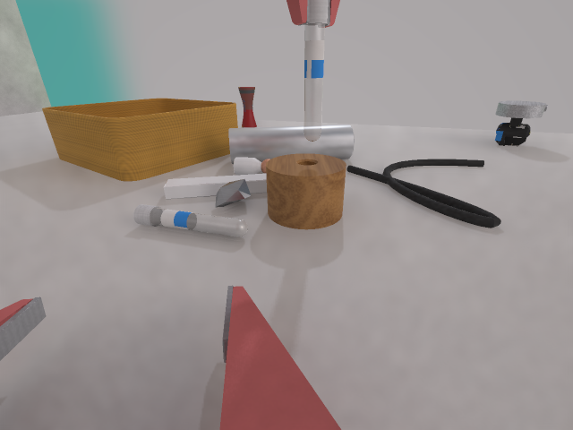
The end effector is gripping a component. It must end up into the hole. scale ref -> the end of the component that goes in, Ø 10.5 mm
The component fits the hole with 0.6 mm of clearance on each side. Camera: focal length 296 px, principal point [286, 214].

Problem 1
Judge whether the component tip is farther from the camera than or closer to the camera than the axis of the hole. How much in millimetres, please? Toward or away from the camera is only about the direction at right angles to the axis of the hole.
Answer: Hard to tell from this view: probably between 7.0 mm closer and 3.0 mm farther. A closer look or another angle would help.
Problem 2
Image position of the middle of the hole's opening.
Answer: [307, 162]
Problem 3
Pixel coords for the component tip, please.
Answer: [312, 140]
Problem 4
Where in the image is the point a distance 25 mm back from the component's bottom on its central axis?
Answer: [313, 97]
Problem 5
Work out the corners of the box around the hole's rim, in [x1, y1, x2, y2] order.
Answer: [298, 159, 316, 164]
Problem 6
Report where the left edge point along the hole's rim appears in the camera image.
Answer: [298, 162]
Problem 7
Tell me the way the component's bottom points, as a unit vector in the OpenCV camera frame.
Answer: [0.02, 0.88, 0.47]
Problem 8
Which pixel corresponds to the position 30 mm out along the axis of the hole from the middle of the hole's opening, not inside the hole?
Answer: [308, 112]
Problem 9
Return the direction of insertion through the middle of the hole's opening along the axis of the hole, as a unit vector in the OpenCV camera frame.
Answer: [0.01, 0.90, 0.44]
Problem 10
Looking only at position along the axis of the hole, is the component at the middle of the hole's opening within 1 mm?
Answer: no
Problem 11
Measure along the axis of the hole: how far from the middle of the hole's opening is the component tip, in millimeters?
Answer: 13.6 mm
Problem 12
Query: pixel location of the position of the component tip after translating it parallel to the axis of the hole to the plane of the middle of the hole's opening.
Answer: [311, 162]
